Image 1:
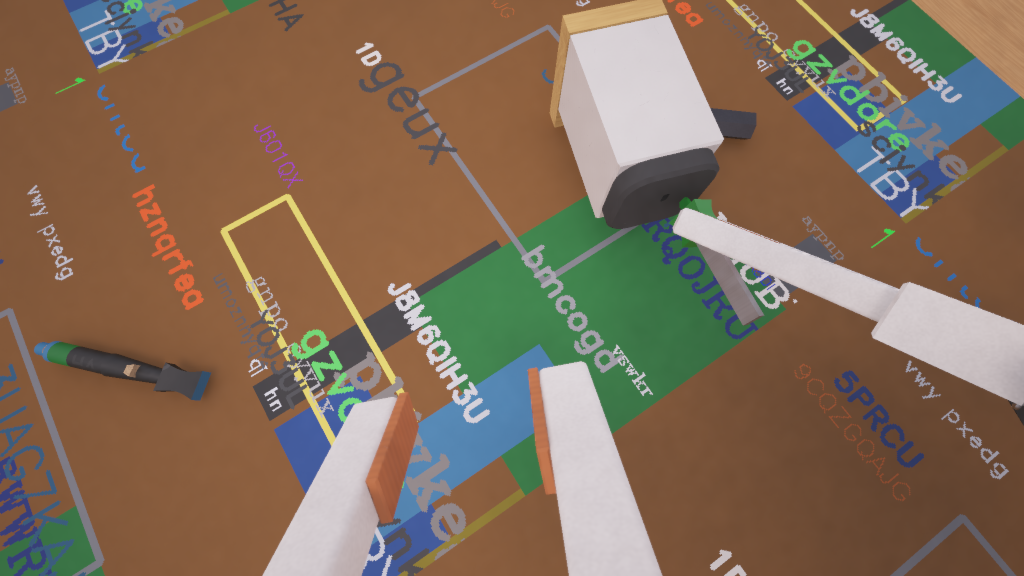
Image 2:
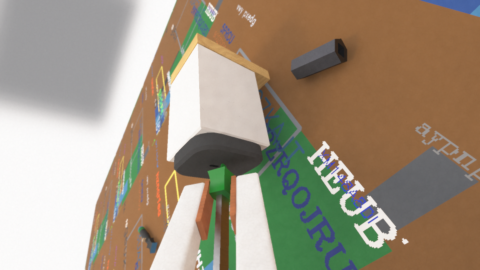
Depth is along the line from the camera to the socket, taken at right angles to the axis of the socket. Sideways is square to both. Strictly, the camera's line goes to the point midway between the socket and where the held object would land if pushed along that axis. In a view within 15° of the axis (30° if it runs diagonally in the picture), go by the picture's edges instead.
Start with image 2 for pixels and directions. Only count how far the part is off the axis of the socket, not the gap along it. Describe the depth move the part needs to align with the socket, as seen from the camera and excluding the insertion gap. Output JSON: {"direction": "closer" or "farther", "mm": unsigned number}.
{"direction": "farther", "mm": 5.7}
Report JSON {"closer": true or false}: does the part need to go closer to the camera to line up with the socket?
{"closer": false}
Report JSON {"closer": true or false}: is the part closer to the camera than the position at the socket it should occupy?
{"closer": true}
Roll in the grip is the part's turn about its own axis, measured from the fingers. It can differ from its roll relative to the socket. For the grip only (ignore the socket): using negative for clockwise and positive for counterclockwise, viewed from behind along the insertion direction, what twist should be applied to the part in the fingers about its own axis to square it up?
-17°
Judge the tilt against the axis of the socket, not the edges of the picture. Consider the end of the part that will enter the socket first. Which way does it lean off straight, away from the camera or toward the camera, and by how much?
Away from the camera, 8°
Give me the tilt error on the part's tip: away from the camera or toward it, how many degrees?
Away from the camera, 8°
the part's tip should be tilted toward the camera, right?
yes
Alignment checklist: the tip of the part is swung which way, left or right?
right
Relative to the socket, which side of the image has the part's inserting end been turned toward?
Right
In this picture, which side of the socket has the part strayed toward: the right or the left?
It has strayed toward the right.
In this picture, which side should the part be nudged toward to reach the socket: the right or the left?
It should be nudged toward the left.
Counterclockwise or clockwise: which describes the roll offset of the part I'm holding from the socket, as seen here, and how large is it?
Clockwise, 27°.
